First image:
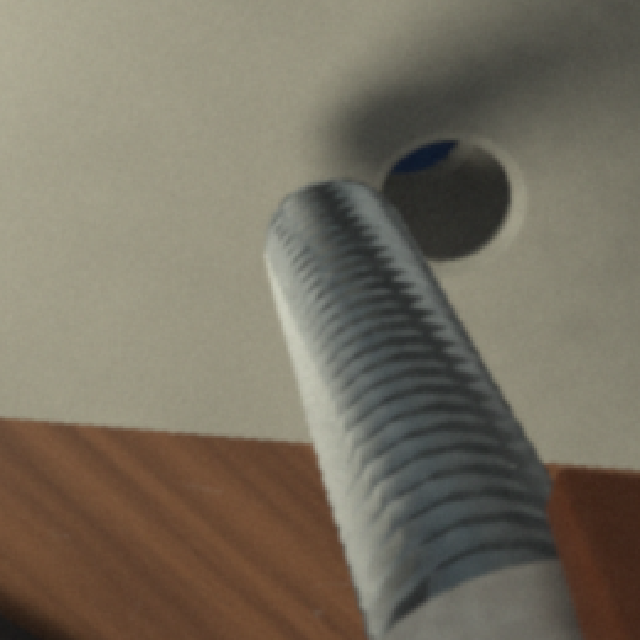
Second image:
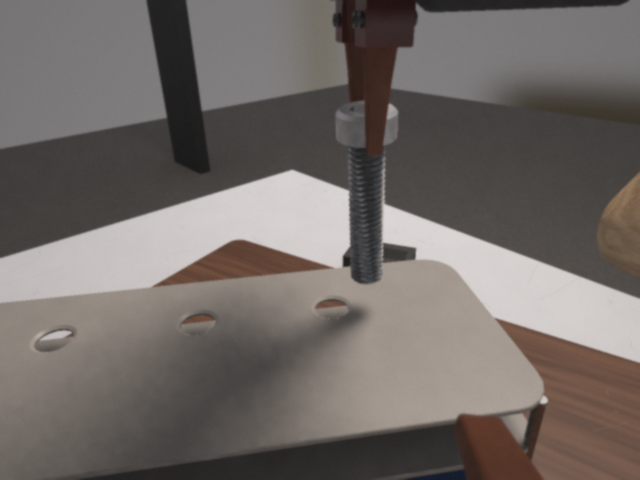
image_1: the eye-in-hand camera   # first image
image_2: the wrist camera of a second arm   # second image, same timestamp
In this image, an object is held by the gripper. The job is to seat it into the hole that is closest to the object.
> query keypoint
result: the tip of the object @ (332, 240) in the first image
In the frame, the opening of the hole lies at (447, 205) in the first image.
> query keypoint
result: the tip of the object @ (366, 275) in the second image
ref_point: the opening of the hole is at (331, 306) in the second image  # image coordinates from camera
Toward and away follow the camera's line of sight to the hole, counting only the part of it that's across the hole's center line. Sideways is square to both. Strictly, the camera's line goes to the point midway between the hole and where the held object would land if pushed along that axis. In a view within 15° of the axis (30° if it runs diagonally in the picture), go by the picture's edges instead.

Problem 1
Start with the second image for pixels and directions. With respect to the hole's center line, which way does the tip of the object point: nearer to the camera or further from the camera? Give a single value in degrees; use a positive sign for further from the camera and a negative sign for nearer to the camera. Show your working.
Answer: If it were straight, the object would be seen about 58° from end-on
It's seen about 53° from end-on
Its tail end leans 58 - 53 = 5° nearer to the camera, so its tip points further from the camera
Answer: 5
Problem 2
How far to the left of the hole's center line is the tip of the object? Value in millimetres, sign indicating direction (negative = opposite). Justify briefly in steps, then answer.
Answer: Tip at (366, 275), hole at (331, 306)
Gap along the axis ≈ 18.1 mm
Pushed straight in, it lands at (365, 305)
Its miss has a component of 34.3 px to the right
Scale that way ≈ 1.97 px/mm
Offset = 34.3 / 1.97 = 17.4 mm
Answer: -17.4
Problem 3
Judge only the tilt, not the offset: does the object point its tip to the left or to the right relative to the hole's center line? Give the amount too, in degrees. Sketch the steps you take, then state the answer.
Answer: Tip at (366, 275)
50 mm back along its center line: (366, 183)
If it were straight, that would be at (368, 179)
The difference has a component of 2.4 px to the left
At about 2.29 px/mm, that's 2.4 / 2.29 = 1.0 mm
Its tail end leans asin(1.0 / 50) = 1° that way, so its tip points to the right
Answer: 1 degree right
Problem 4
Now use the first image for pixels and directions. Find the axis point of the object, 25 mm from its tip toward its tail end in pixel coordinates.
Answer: (377, 347)
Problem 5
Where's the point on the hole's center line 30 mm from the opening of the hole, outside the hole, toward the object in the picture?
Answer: (506, 331)
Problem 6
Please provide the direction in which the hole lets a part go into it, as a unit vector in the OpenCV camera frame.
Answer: [-0.01, -0.33, 0.94]
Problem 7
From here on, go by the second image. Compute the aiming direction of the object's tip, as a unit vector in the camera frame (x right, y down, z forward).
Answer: [0.06, 0.84, 0.54]
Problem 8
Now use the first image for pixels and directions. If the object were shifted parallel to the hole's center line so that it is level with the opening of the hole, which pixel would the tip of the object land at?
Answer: (316, 174)
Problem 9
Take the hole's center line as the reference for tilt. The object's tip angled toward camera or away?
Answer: away
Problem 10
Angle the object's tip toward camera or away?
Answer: toward
